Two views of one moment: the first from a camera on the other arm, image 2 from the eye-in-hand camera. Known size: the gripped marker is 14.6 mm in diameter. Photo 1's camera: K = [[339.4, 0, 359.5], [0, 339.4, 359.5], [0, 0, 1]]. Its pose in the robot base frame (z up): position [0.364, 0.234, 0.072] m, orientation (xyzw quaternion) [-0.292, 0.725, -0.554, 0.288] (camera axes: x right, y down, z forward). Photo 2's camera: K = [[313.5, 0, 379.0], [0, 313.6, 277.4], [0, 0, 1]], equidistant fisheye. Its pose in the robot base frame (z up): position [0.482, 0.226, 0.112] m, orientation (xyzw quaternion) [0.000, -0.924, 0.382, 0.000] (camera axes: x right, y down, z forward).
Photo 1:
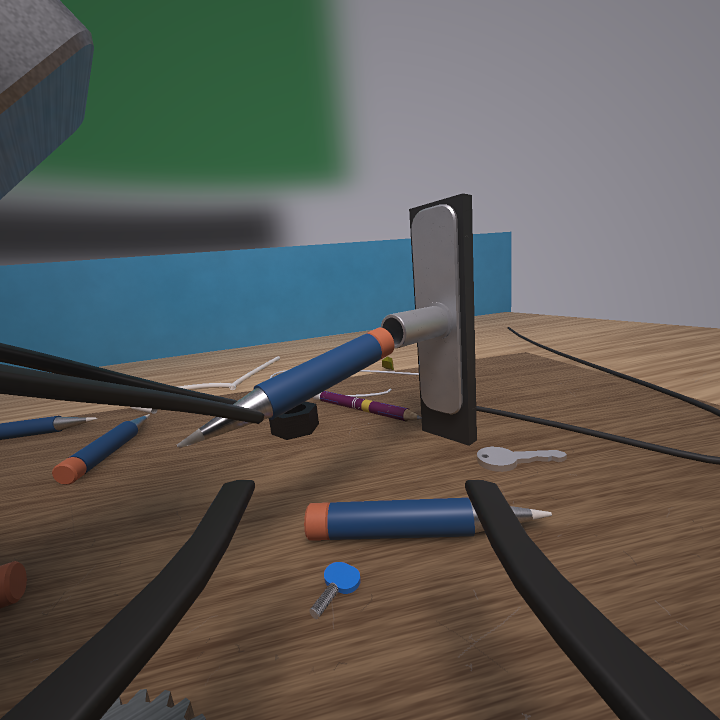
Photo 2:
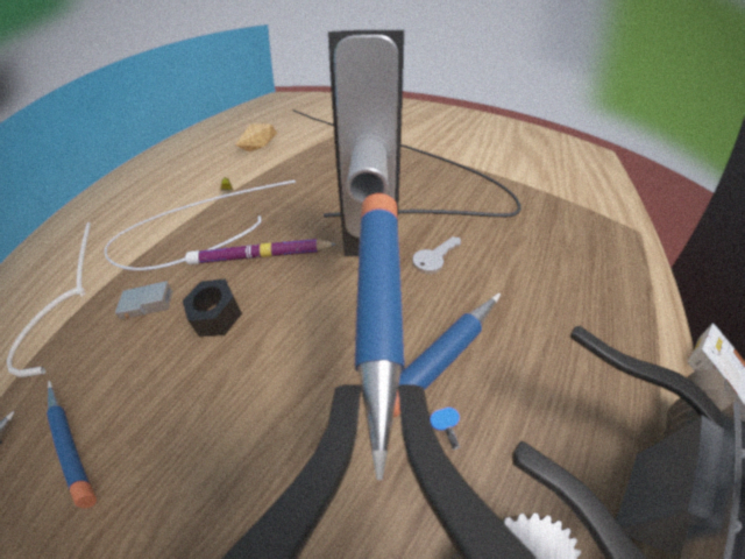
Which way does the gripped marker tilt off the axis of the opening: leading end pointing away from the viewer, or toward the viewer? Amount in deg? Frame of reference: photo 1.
toward, 2°
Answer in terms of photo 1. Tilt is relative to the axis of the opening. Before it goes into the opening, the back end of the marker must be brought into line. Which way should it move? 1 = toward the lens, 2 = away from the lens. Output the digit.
1
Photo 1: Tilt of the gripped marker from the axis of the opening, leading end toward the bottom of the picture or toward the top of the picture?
up
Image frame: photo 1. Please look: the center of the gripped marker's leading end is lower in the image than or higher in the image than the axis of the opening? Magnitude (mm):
lower, 4 mm
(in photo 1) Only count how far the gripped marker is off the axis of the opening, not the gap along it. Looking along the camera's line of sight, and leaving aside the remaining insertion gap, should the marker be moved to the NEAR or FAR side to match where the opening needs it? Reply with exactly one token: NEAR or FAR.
FAR
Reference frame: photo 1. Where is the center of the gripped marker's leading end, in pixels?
(384, 340)
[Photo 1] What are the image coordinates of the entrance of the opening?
(392, 331)
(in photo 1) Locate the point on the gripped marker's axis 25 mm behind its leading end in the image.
(347, 359)
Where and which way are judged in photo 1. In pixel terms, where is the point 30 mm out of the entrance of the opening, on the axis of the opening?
(349, 342)
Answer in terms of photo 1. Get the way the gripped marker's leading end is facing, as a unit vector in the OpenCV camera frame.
[0.71, -0.38, 0.59]
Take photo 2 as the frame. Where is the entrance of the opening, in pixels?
(367, 187)
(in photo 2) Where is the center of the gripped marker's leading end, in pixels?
(379, 205)
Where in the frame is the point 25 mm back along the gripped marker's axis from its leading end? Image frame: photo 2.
(379, 251)
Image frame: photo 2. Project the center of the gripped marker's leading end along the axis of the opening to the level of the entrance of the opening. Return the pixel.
(379, 192)
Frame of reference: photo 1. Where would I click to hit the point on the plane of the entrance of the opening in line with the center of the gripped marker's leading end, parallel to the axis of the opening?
(400, 336)
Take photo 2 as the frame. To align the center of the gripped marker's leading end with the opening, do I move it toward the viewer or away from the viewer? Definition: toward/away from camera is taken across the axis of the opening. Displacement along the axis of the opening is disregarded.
toward
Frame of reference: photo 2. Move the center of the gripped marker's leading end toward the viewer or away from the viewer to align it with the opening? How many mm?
toward, 2 mm
